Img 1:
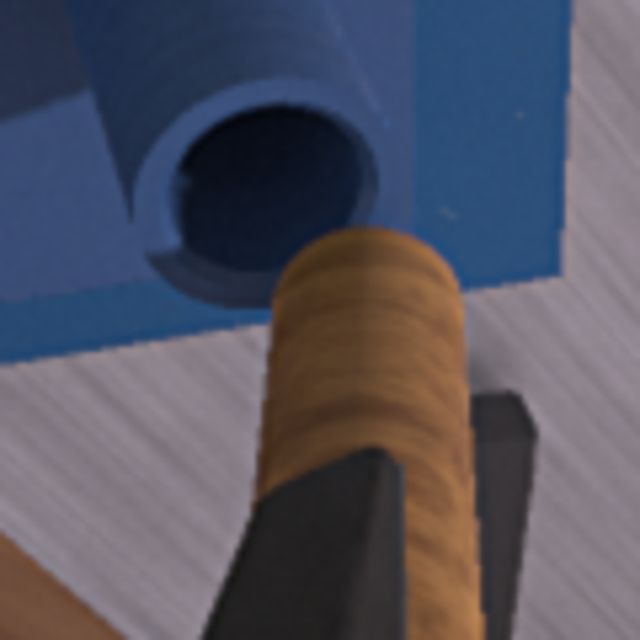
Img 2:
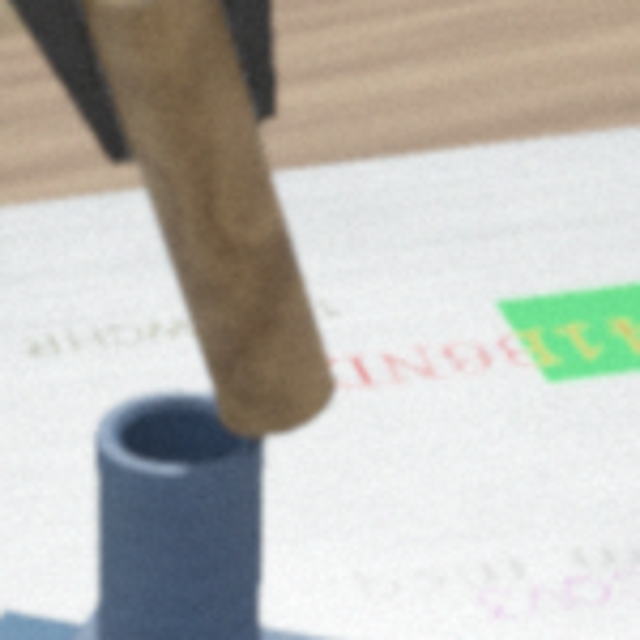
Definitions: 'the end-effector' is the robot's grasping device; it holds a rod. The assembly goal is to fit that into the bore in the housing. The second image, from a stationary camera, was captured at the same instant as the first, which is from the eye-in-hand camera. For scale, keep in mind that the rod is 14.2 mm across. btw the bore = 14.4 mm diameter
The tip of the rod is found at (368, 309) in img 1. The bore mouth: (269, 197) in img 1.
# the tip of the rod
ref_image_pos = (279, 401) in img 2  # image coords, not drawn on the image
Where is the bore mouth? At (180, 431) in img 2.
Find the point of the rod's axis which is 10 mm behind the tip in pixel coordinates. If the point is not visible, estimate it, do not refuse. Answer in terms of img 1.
(366, 372)
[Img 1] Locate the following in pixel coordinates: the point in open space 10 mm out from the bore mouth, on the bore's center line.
(299, 275)
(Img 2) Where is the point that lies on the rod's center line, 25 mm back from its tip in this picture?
(227, 238)
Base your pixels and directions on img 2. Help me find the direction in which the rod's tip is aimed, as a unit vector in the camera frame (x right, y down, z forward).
[0.32, 0.69, 0.65]
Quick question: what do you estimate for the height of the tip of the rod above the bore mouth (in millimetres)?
2
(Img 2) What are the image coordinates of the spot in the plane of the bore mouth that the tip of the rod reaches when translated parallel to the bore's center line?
(279, 417)
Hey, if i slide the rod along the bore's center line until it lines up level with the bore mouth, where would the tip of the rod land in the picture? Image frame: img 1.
(361, 293)
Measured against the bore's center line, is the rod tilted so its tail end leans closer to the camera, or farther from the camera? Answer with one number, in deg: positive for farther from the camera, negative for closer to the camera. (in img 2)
-11
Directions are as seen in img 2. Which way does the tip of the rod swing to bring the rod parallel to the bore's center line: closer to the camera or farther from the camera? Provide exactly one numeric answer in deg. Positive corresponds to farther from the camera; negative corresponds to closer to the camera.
-11
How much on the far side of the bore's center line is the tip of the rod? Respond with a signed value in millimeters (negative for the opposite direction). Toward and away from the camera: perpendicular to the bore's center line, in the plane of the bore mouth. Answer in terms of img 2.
3
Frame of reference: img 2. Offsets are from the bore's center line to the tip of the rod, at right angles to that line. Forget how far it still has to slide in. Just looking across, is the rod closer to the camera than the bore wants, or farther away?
farther away
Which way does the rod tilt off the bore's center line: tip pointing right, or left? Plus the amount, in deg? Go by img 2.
15 degrees right
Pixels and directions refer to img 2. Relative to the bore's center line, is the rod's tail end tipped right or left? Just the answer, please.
left
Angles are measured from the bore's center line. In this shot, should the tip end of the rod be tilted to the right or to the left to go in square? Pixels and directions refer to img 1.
It should be tilted to the left.
